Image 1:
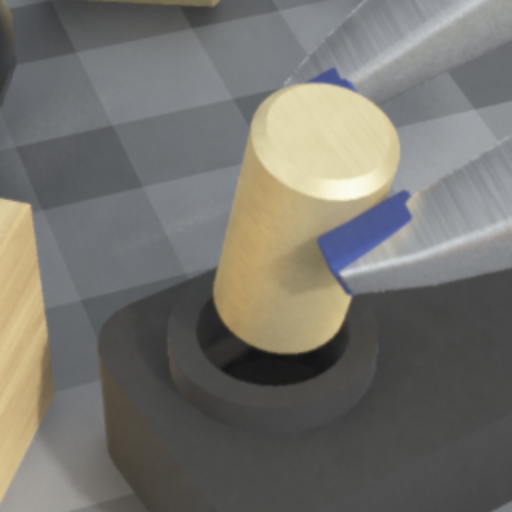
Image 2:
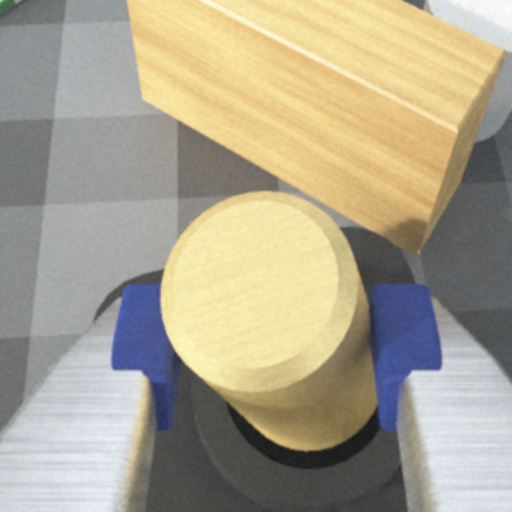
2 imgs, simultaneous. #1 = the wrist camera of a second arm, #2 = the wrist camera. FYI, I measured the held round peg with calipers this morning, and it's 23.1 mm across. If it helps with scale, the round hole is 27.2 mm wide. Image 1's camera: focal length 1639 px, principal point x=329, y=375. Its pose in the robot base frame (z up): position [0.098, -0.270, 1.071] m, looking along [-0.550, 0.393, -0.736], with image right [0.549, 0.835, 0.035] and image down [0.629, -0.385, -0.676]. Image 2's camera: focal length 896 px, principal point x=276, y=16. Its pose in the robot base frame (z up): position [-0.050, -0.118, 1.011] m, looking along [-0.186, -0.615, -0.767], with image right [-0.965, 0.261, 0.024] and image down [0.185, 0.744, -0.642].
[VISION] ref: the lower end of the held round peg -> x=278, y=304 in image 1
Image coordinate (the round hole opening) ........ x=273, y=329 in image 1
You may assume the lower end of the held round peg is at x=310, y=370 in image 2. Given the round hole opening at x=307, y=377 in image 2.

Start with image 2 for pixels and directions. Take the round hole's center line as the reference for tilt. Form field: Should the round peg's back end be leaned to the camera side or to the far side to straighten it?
The back end should be leaned 8° to the far side.
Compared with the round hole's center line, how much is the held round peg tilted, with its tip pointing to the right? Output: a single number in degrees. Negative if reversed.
10
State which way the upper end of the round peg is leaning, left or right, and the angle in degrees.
Left, 10 degrees
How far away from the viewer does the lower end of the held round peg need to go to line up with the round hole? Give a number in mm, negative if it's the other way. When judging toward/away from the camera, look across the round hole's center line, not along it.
0.8
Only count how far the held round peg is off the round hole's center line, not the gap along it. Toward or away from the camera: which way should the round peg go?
Away from the camera
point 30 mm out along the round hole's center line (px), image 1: x=275, y=200
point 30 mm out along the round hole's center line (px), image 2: x=318, y=302
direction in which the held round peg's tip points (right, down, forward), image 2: [0.17, 0.55, 0.82]
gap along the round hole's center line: 5.7 mm
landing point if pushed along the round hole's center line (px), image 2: x=308, y=382
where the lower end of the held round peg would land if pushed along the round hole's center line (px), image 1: x=277, y=327
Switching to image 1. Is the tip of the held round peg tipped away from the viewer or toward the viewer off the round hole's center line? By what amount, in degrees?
9° away
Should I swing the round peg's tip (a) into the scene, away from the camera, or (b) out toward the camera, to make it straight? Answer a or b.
b
